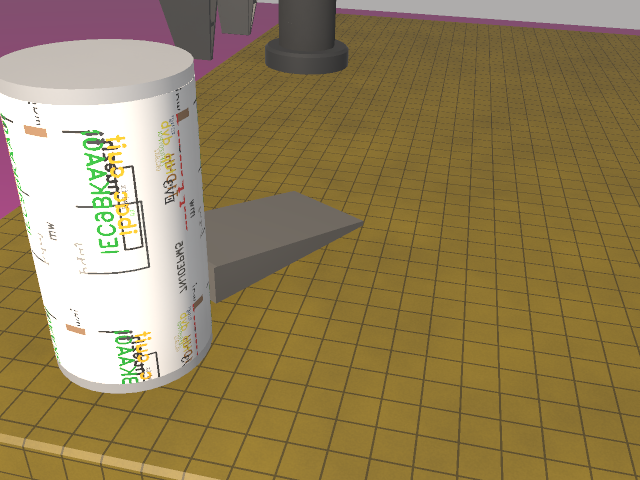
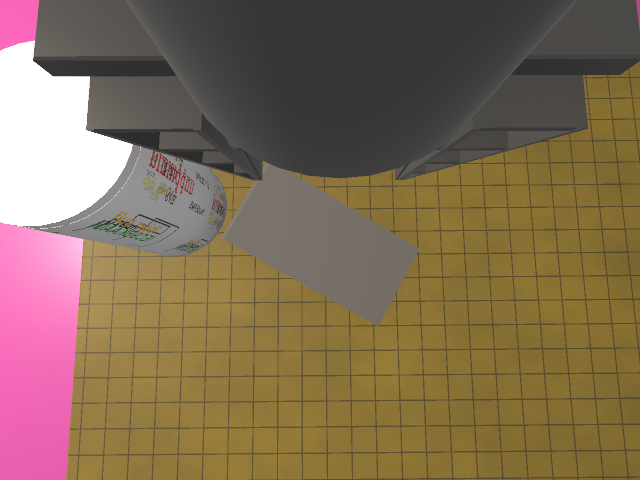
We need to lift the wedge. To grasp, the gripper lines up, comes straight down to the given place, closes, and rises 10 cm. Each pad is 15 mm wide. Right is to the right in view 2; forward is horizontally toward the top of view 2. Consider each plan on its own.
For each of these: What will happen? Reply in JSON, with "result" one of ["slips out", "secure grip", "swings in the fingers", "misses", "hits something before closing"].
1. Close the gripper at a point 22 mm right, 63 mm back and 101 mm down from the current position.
{"result": "slips out"}
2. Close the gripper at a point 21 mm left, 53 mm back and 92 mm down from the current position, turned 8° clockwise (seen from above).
{"result": "misses"}
